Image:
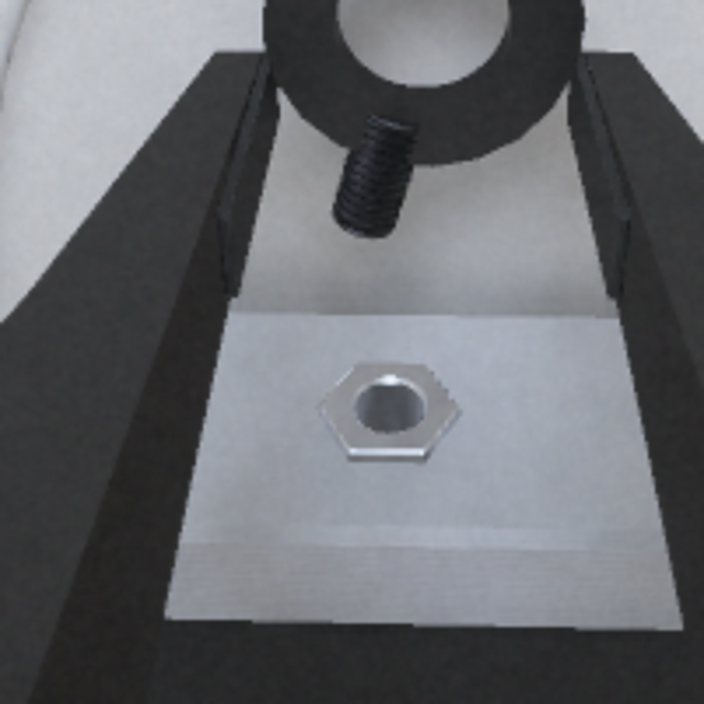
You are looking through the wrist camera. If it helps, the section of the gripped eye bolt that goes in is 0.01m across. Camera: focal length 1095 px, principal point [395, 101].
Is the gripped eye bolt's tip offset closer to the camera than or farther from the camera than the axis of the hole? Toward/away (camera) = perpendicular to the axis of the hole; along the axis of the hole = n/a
Farther
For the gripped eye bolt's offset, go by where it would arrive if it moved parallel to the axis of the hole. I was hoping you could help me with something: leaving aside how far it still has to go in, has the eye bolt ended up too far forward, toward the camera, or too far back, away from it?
back
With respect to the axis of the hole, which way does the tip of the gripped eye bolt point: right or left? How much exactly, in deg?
Left, 15°
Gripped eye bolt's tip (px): [363, 219]
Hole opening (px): [389, 404]
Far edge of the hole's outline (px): [388, 379]
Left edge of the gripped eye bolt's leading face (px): [331, 213]
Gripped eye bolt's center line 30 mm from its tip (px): [416, 40]
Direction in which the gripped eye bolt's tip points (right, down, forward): [-0.25, 0.85, 0.47]
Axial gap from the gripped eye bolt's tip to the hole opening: 27 mm
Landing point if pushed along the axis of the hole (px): [367, 358]
